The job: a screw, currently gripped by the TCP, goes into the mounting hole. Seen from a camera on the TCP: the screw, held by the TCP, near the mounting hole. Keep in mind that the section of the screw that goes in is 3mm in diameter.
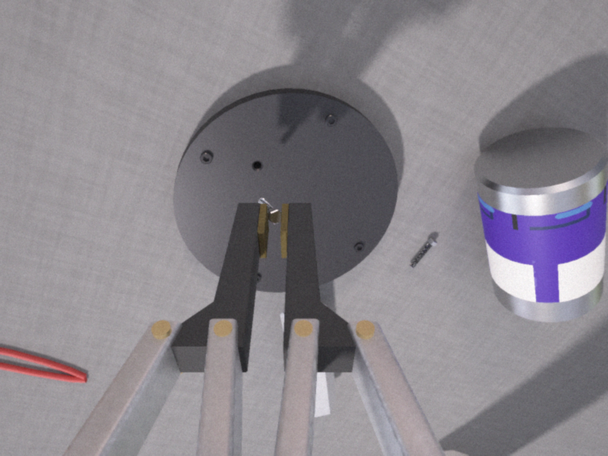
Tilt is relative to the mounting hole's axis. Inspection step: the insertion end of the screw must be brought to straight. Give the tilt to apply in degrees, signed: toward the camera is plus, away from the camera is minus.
10.5°

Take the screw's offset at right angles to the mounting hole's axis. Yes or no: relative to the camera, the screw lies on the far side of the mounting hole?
Yes

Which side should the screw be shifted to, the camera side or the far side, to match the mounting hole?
The camera side, 4.7 mm.

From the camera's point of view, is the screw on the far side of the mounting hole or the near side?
The far side

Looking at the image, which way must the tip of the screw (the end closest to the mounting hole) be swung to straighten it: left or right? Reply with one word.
right

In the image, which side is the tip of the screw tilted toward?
Left

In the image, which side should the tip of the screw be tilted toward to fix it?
Right
